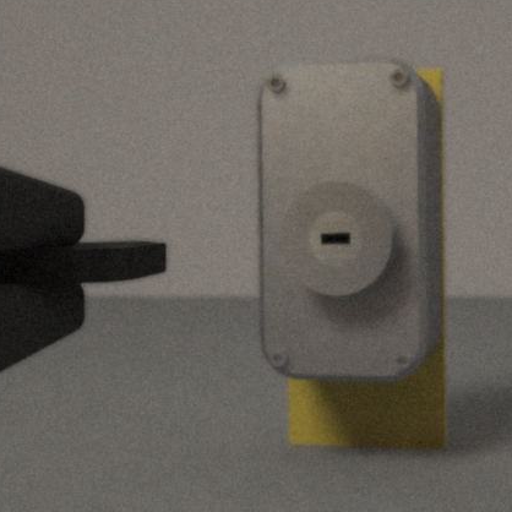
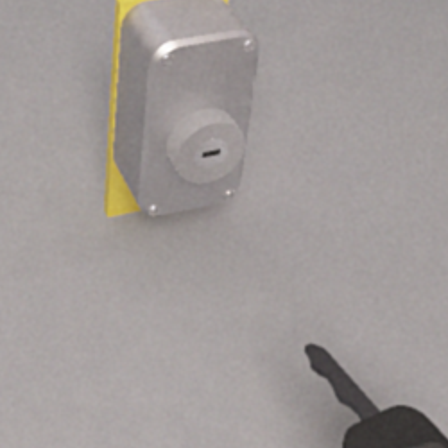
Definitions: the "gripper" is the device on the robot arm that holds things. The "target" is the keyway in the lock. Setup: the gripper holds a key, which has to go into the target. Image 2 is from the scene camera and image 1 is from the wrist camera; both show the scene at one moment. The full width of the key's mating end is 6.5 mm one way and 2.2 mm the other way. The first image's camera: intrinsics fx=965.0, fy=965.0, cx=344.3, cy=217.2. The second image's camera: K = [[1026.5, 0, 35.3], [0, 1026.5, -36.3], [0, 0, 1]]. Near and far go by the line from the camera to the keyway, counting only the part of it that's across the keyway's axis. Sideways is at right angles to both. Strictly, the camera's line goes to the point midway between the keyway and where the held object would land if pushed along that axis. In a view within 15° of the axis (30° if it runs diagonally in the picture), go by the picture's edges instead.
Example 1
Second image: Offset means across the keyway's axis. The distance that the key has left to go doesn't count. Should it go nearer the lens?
No
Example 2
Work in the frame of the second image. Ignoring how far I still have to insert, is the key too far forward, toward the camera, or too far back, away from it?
It's too far forward.
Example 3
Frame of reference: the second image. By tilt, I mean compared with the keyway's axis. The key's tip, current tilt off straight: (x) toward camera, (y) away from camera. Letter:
x
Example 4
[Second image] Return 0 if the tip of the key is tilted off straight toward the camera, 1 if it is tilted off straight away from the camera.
0
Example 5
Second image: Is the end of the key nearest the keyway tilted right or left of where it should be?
left
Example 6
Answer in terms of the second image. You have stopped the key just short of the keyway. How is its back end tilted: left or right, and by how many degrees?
Right, 8°
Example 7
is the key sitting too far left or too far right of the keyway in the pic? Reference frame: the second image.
too far left
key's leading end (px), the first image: (134, 247)
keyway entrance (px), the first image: (335, 238)
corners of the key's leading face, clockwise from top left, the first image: (128, 240), (141, 240), (141, 255), (128, 255)
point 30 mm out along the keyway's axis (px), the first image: (299, 241)
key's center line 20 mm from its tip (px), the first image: (88, 253)
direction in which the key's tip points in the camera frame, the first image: [0.07, 0.00, 1.00]
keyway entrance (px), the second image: (211, 153)
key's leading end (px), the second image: (307, 346)
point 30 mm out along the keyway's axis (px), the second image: (251, 212)
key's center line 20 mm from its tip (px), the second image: (357, 404)
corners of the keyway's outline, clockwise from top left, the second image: (202, 152), (220, 148), (219, 154), (201, 158)
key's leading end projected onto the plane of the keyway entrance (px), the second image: (183, 157)
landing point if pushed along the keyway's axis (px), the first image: (291, 236)
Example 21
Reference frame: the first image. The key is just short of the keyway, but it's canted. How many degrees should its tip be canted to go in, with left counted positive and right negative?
-9°
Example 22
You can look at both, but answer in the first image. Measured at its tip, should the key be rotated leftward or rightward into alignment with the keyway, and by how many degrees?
Rightward, 9°
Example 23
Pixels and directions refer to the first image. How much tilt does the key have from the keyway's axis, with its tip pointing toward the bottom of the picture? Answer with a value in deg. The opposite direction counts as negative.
0
